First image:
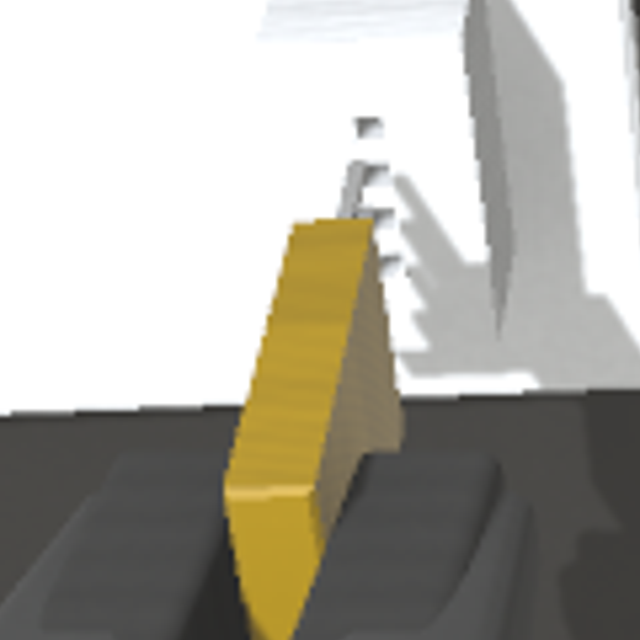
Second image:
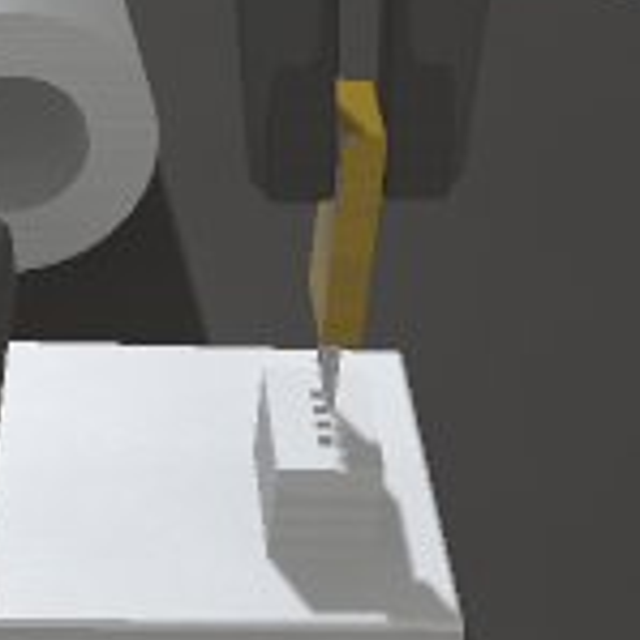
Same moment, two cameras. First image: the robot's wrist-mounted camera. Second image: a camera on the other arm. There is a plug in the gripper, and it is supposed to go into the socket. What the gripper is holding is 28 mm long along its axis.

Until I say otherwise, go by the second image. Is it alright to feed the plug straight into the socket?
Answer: Yes. It's lined up and straight, so slide it straight in.
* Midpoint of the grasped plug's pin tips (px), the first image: x=369, y=236
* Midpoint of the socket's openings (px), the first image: x=380, y=200
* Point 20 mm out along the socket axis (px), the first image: x=325, y=436
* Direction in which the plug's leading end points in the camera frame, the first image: [-0.08, -0.54, 0.84]
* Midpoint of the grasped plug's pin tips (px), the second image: x=324, y=385
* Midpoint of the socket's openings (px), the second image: x=322, y=417
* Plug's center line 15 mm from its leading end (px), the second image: x=343, y=241
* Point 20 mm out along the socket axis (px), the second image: x=345, y=226
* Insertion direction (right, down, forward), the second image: [-0.13, 0.90, 0.41]
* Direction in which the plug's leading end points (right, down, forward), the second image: [-0.14, 0.90, 0.41]
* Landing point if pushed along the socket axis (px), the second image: x=321, y=417
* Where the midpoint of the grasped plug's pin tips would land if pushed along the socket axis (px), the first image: x=377, y=199
